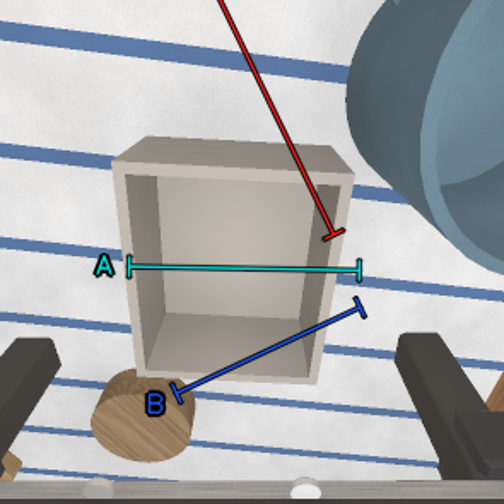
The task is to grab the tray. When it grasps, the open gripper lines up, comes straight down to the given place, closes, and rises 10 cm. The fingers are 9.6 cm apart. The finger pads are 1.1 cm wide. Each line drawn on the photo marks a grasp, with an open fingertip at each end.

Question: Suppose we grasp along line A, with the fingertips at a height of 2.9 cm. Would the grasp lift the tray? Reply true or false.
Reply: true
